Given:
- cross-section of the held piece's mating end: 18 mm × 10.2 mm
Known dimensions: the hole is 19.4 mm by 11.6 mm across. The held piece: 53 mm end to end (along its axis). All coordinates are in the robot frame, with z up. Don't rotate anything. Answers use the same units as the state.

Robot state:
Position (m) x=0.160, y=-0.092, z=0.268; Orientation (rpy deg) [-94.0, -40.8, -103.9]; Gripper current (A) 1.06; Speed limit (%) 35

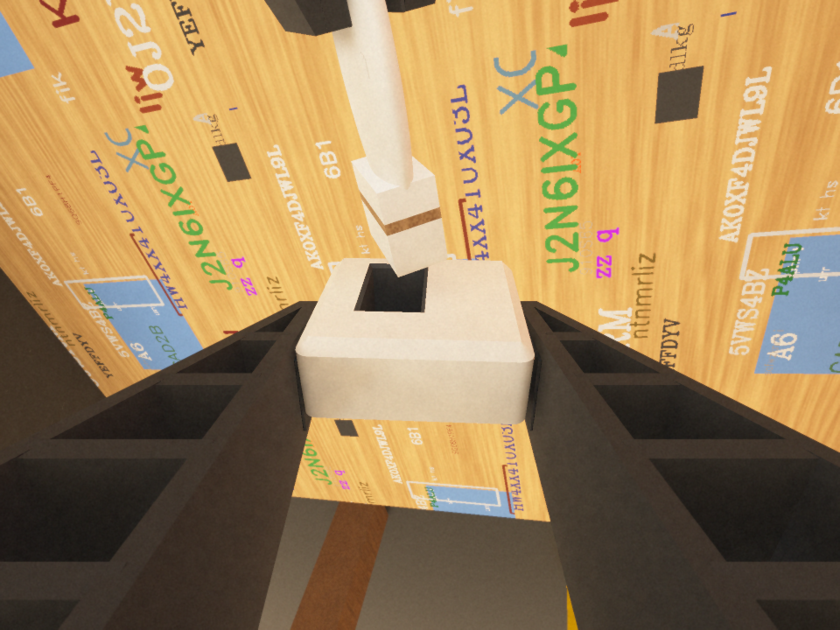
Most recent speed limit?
35%
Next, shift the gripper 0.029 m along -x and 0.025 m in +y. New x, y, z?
x=0.131, y=-0.067, z=0.268
